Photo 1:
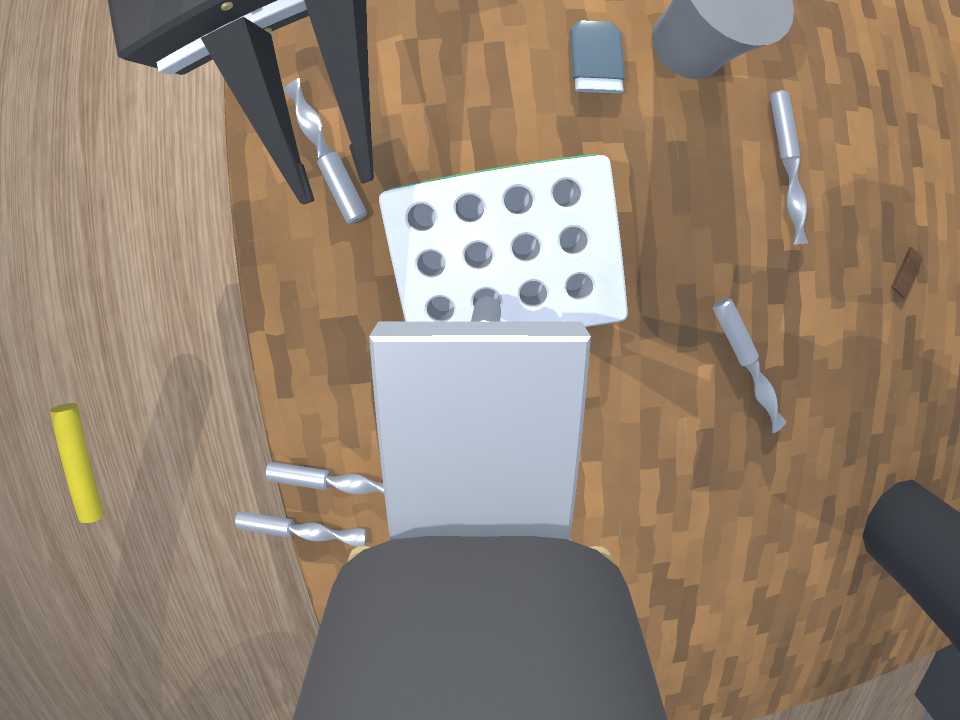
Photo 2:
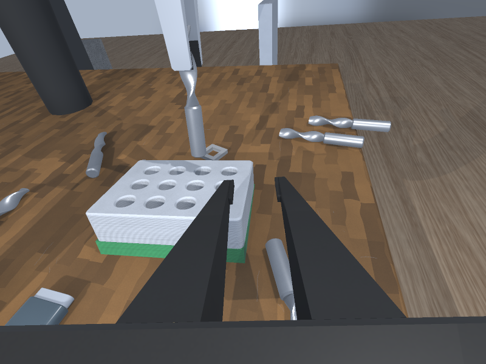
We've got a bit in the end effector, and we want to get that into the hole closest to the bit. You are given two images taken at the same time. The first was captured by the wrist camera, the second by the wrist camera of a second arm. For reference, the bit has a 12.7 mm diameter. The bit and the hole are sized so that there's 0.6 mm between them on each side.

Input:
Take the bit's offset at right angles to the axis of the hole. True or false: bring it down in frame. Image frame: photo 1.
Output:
True

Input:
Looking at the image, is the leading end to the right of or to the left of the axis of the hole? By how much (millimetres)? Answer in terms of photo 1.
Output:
0 mm

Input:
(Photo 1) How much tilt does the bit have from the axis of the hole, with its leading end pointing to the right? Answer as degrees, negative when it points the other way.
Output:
+2

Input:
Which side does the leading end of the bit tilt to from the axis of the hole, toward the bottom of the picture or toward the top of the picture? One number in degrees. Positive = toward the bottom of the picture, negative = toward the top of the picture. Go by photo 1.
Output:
0

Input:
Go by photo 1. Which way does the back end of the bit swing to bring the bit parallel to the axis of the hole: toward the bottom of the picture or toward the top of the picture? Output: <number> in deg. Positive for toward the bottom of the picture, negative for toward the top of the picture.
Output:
0
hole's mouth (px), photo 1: x=486, y=302
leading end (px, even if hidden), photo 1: x=487, y=308
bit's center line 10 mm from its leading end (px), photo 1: x=486, y=314
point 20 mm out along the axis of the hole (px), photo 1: x=486, y=313
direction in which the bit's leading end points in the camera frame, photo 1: [0.05, -0.36, 0.93]
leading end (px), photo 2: x=199, y=155
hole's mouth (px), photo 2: x=202, y=170
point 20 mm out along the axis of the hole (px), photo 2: x=199, y=150
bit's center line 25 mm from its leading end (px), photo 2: x=195, y=126
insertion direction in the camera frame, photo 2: [0.06, 0.85, 0.53]
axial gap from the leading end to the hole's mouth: 16 mm
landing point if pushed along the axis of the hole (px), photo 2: x=201, y=171
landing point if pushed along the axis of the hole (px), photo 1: x=487, y=300
